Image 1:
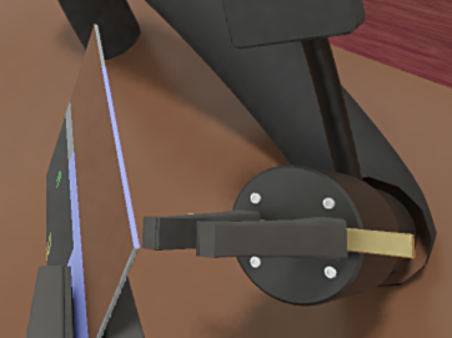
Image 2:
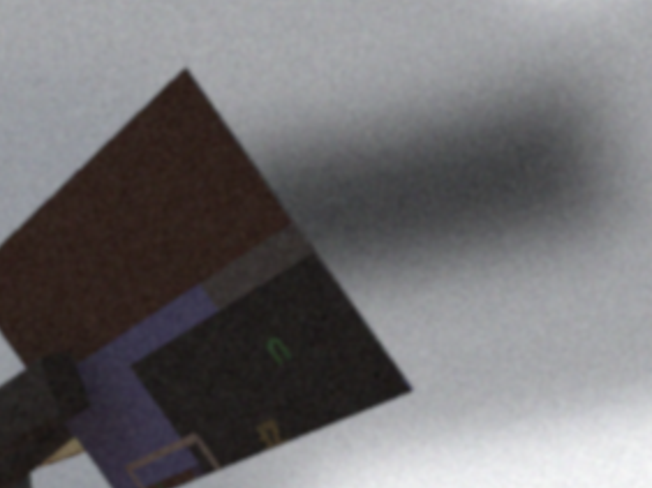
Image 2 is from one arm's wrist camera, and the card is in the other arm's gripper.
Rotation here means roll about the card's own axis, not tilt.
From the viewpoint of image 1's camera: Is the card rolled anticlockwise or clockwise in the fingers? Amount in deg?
clockwise, 18°
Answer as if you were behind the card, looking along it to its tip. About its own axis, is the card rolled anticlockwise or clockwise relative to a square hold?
clockwise
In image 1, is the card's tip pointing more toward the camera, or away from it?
away
